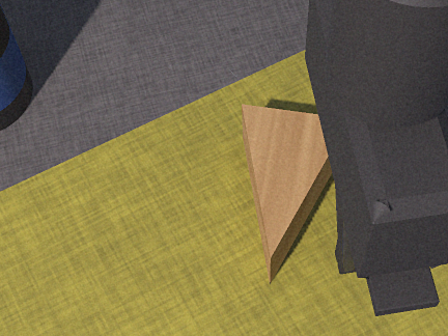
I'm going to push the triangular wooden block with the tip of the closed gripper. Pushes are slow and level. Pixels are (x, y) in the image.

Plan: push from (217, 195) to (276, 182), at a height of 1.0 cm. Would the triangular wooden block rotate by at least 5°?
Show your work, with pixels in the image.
In the image, it goes mostly right.
The center of mass is at (286, 173). Projected to the push's height, it's at (286, 179).
The push's line passes through the center of mass.
Pushing right, through the center of mass, slides it with almost no turn.
Answer: No
